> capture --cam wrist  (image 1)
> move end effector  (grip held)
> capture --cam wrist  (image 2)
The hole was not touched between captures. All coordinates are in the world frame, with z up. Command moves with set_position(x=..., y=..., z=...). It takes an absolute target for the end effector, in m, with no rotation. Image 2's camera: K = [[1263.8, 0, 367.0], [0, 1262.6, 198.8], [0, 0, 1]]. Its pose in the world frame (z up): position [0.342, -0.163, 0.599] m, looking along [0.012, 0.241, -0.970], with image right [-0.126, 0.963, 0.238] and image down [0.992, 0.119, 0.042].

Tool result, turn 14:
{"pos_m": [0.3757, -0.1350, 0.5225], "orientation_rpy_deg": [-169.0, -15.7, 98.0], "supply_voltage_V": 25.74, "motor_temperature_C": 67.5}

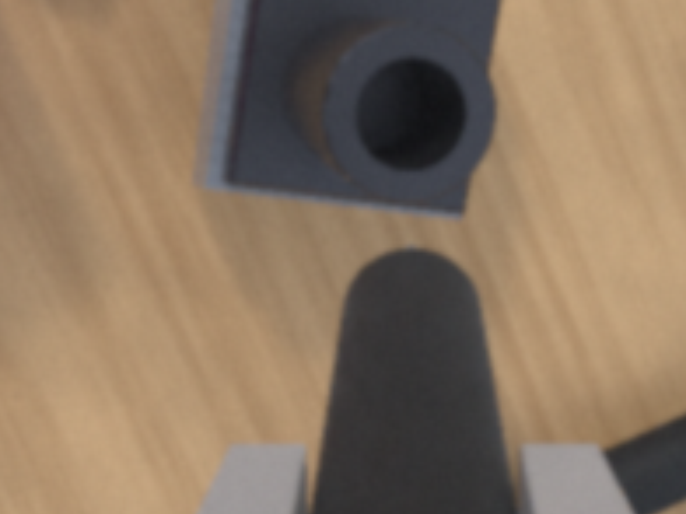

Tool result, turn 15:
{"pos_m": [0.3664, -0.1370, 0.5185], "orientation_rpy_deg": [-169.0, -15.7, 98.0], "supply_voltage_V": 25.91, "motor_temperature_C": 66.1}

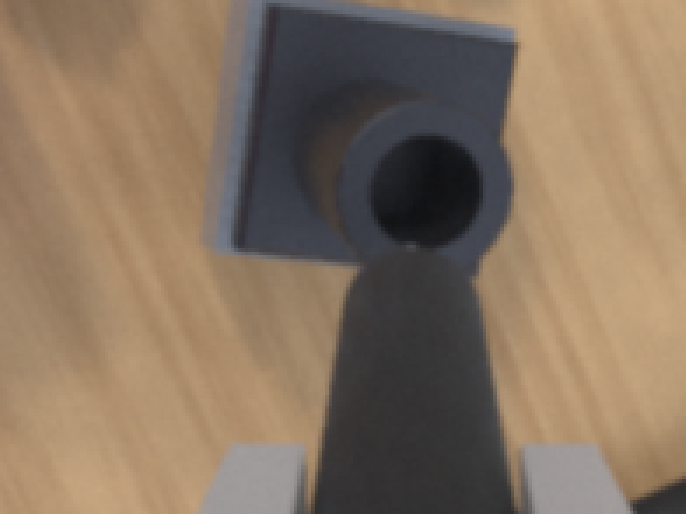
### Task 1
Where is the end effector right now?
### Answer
[0.3664, -0.1370, 0.5185]
